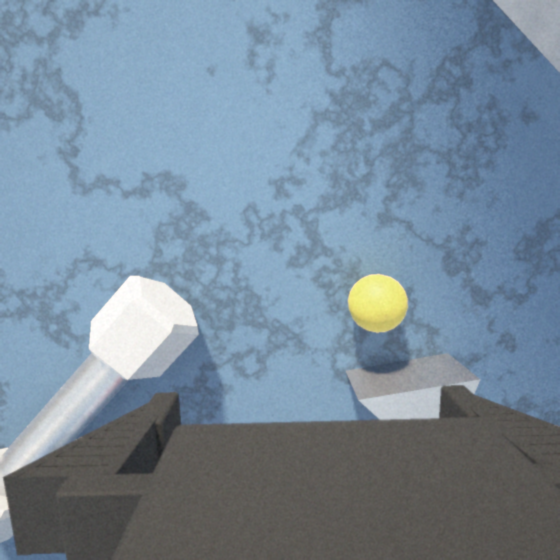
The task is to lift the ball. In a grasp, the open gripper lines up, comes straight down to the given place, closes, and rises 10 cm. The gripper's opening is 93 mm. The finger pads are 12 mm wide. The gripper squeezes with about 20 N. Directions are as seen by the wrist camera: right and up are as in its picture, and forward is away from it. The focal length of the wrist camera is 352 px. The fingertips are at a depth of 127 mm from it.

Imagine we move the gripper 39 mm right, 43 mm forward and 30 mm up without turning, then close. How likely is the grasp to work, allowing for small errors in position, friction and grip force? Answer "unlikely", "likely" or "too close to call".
unlikely

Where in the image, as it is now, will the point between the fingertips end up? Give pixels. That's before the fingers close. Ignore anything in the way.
(383, 312)

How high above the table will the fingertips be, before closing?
33 mm
